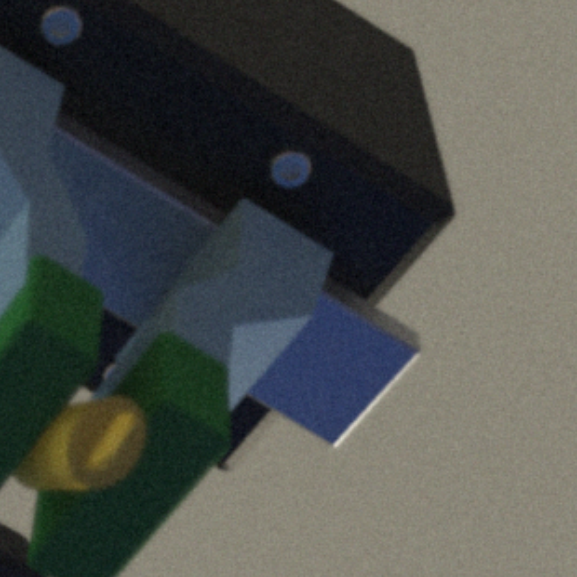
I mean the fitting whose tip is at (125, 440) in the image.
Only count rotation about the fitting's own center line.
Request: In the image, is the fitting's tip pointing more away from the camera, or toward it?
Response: toward
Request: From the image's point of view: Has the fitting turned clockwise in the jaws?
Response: yes
